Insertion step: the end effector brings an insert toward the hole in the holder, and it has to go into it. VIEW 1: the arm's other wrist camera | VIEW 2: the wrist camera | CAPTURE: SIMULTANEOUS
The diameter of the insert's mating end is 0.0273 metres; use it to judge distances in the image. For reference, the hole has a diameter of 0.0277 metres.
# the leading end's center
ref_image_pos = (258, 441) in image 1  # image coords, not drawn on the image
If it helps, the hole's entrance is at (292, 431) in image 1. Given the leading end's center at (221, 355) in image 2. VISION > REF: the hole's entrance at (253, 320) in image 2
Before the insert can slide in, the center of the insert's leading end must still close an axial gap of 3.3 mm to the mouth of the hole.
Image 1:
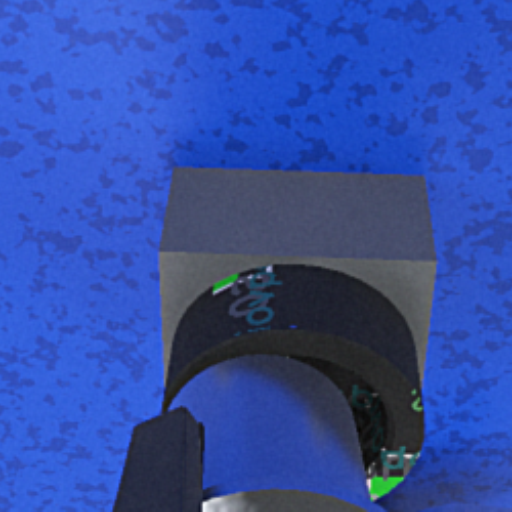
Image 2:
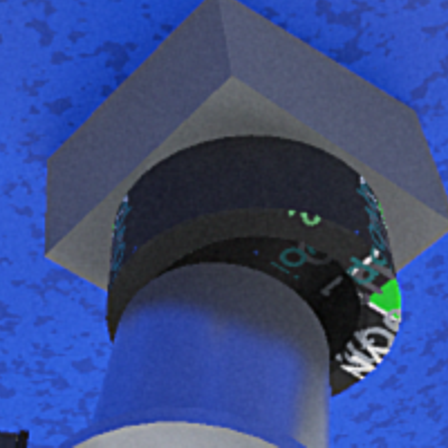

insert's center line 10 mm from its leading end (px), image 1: (262, 491)
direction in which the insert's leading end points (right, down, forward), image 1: [-0.05, -0.24, 0.97]
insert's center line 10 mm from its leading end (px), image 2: (213, 413)
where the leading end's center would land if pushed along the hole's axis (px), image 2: (220, 334)
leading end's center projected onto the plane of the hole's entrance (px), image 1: (259, 421)
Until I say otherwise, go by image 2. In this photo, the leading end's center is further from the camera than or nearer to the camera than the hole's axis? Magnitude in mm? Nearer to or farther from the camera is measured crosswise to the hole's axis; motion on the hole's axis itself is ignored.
further, 2.3 mm
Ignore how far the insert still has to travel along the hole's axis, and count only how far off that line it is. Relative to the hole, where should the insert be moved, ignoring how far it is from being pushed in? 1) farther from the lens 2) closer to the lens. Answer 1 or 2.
2
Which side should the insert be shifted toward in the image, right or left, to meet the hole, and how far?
Right, 4.3 mm
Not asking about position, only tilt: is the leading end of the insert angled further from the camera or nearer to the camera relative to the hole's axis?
further
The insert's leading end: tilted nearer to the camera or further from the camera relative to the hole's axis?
further
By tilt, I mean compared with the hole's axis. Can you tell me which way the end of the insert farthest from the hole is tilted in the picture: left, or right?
Left
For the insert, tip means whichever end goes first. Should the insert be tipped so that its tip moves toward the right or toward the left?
Its tip should move toward the left.
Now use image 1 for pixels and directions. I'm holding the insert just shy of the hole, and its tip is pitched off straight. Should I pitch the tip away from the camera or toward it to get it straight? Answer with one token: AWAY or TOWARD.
TOWARD
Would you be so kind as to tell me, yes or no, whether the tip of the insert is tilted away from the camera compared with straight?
Yes
